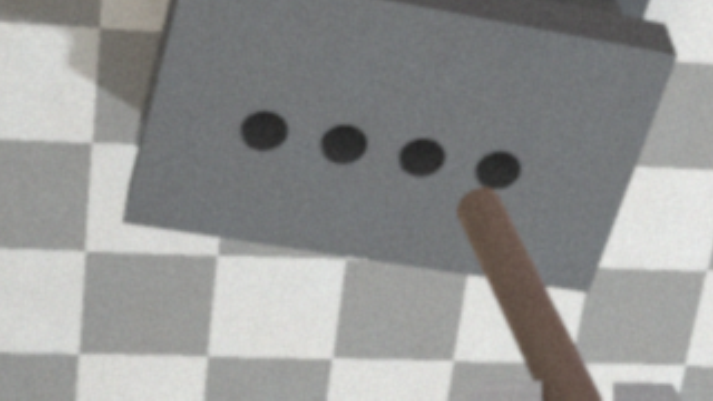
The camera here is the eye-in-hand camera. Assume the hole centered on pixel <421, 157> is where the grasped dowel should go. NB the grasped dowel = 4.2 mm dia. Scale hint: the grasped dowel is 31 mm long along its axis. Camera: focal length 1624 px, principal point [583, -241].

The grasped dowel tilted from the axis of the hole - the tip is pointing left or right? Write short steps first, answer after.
Tip at [477, 204]
20 mm back along its center line: [545, 345]
If it were straight, that would be at [500, 361]
The difference has a component of 47.4 px right
At about 12.56 px/mm, that's 47.4 / 12.56 = 3.8 mm
Its back end leans asin(3.8 / 20) = 11° that way, so its tip points left
Answer: left
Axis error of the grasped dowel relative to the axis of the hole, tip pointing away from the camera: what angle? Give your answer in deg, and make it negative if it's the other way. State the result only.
2
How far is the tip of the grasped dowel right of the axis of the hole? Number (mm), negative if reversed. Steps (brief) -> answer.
Tip at [477, 204], hole at [421, 157]
Gap along the axis ≈ 15.5 mm
Pushed straight in, it lands at [463, 106]
Its miss has a component of 47.2 px right
Scale that way ≈ 10.04 px/mm
Offset = 47.2 / 10.04 = 4.7 mm
Answer: 4.7
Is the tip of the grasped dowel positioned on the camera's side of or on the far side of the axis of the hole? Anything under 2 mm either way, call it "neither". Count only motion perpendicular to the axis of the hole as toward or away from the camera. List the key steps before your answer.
Tip at [477, 204], hole at [421, 157]
Gap along the axis ≈ 15.5 mm
Pushed straight in, it lands at [463, 106]
Its miss has a component of 44.6 px towards the camera
Scale that way ≈ 8.33 px/mm
Offset = 44.6 / 8.33 = 5.4 mm
Answer: camera's side
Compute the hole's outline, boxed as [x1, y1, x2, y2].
[398, 137, 445, 177]
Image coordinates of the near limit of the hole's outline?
[419, 138]
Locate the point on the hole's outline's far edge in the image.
[424, 176]
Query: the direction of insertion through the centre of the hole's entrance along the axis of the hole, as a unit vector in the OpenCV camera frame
[-0.15, -0.38, 0.91]
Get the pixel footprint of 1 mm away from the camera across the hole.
8.2
